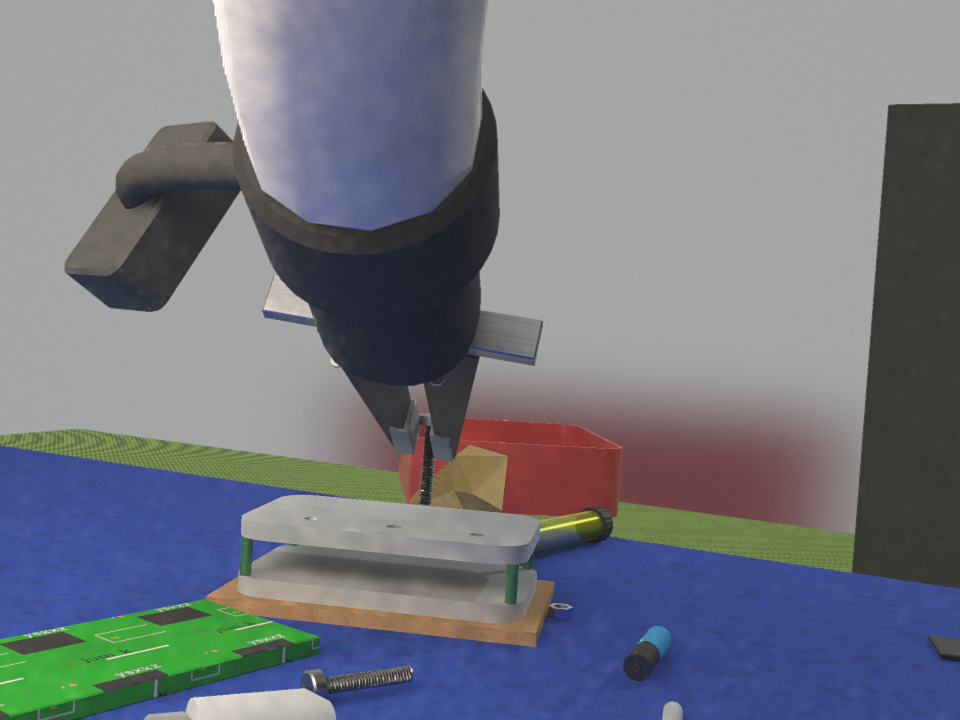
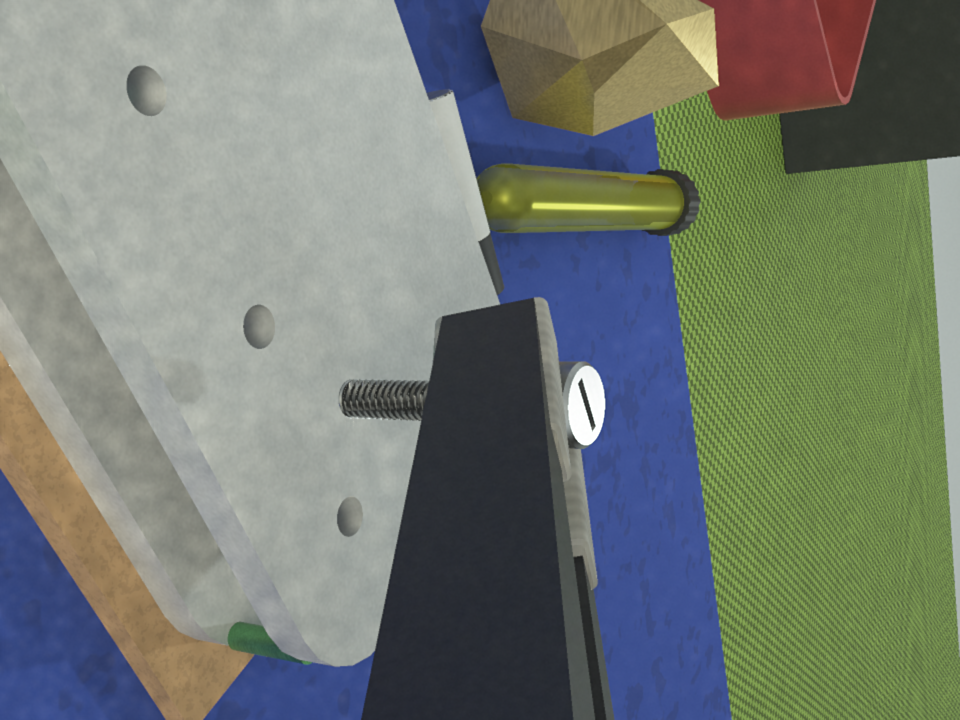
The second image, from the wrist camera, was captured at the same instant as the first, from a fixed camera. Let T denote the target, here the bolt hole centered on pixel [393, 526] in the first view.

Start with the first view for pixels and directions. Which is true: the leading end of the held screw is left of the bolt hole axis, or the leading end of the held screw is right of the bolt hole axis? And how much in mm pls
right, 13.2 mm
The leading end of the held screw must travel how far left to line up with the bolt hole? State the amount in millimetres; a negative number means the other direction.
13.2
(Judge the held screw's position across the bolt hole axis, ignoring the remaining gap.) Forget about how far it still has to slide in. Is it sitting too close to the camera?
Yes
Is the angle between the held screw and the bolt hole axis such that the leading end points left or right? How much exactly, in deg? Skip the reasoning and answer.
left, 0.6 degrees
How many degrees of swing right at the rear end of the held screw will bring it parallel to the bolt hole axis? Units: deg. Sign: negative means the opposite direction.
-0.6
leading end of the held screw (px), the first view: [425, 504]
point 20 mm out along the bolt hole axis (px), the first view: [396, 481]
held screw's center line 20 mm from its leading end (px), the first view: [428, 459]
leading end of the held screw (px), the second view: [349, 398]
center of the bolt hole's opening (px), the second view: [259, 326]
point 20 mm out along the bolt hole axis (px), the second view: [364, 323]
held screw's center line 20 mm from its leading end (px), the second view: [461, 401]
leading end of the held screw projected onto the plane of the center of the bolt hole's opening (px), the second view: [296, 397]
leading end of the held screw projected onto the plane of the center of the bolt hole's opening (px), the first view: [423, 529]
